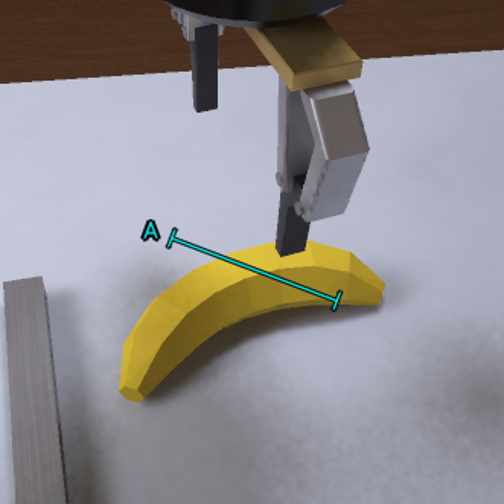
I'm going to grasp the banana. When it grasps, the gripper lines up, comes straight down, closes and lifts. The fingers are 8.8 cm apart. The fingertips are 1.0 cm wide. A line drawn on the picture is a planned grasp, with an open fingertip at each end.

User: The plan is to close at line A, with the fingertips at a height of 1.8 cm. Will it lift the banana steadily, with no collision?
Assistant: No
